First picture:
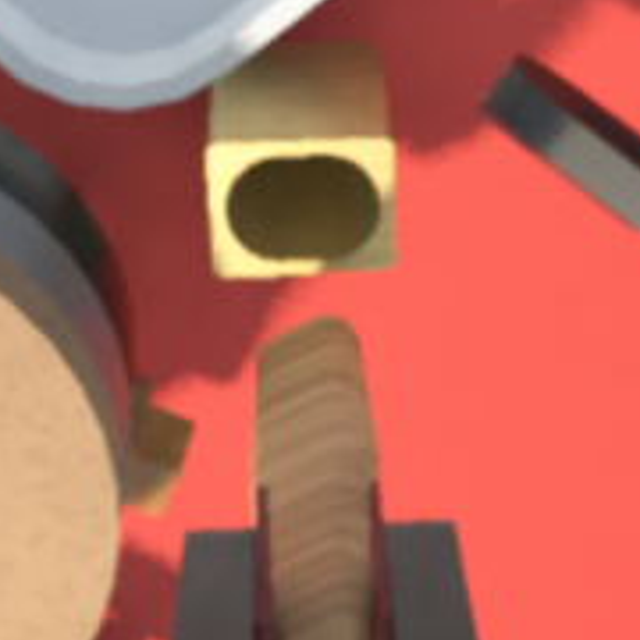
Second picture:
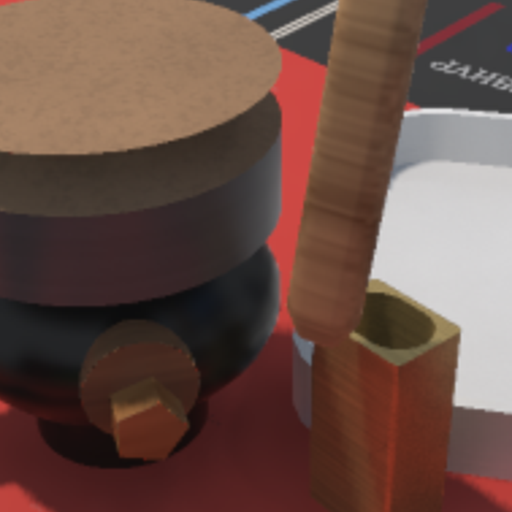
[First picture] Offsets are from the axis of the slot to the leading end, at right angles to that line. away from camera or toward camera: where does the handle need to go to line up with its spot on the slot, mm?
toward camera, 13.6 mm
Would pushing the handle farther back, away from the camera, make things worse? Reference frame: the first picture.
Yes
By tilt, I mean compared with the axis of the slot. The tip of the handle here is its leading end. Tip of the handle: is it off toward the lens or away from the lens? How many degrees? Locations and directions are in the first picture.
Away from the lens, 11°
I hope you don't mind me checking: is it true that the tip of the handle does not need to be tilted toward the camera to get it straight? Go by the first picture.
No
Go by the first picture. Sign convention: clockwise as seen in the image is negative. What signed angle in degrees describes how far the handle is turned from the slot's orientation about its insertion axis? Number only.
24
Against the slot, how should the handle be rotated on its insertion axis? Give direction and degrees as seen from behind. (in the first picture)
Clockwise 24°
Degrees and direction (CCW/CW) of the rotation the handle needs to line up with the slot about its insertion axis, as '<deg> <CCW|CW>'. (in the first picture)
24 CW
